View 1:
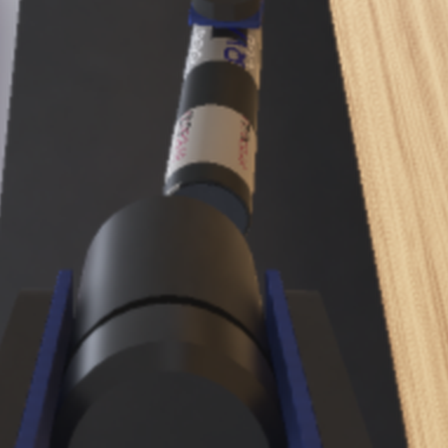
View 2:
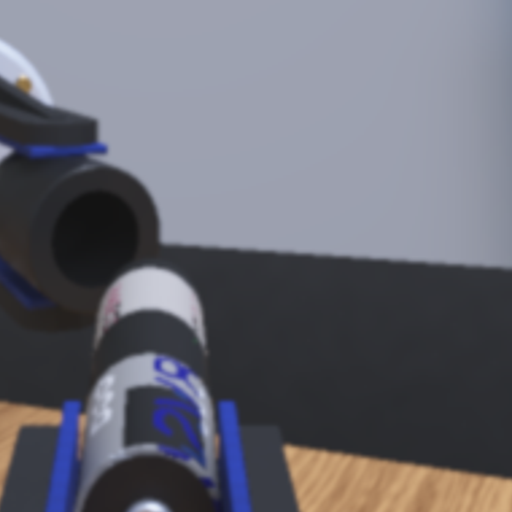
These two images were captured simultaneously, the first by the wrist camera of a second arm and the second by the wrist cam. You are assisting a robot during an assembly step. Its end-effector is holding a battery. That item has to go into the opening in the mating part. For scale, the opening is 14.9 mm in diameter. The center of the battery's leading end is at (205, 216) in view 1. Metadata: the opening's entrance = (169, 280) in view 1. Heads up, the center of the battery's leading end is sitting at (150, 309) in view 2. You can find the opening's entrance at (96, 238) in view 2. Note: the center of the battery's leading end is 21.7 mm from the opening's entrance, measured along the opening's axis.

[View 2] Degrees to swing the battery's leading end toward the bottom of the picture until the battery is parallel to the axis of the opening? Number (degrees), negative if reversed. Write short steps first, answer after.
Leading end at (150, 309)
30 mm back along its center line: (149, 416)
If it were straight, that would be at (245, 374)
The difference has a component of 36.5 px toward the bottom of the picture
At about 9.45 px/mm, that's 36.5 / 9.45 = 3.9 mm
Its back end leans asin(3.9 / 30) = 7° that way, so its leading end points toward the top of the picture
Answer: 7
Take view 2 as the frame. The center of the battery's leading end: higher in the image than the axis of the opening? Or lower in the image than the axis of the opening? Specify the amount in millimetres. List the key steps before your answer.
Leading end at (150, 309), opening at (96, 238)
Gap along the axis ≈ 21.7 mm
Pushed straight in, it lands at (100, 275)
Its miss has a component of 37.1 px toward the bottom of the picture
Scale that way ≈ 6.54 px/mm
Offset = 37.1 / 6.54 = 5.7 mm
Answer: lower, 5.7 mm
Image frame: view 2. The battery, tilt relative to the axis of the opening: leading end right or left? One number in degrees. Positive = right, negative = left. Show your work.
Leading end at (150, 309)
30 mm back along its center line: (149, 416)
If it were straight, that would be at (245, 374)
The difference has a component of 89.2 px left
At about 8.07 px/mm, that's 89.2 / 8.07 = 11.1 mm
Its back end leans asin(11.1 / 30) = 22° that way, so its leading end points right
Answer: 22
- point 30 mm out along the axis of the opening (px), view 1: (169, 190)
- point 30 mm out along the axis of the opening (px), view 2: (167, 280)
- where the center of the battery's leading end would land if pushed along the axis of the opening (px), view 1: (211, 286)
